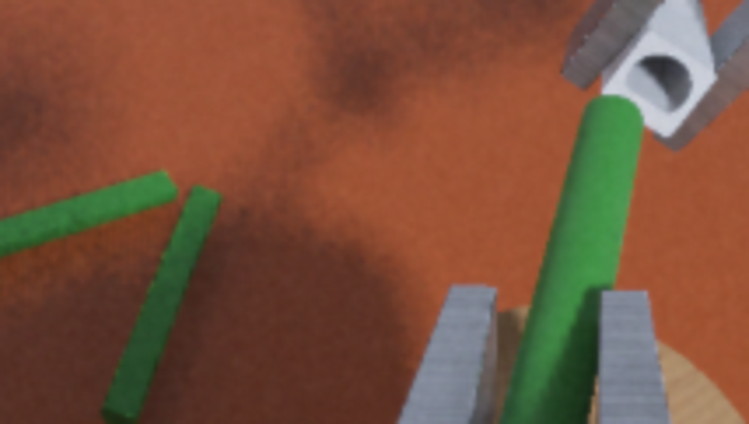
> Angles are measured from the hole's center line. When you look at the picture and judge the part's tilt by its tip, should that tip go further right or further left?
The tip should go further left.
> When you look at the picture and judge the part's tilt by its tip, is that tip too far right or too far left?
The tip is too far right.
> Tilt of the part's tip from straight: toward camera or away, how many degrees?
Toward, 7°
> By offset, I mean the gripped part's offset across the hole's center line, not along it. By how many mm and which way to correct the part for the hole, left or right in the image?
6.8 mm right
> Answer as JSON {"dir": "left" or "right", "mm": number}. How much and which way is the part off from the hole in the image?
{"dir": "left", "mm": 6.8}
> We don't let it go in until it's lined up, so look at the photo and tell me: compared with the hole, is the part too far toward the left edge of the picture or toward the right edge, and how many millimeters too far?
Toward the left edge, 6.8 mm
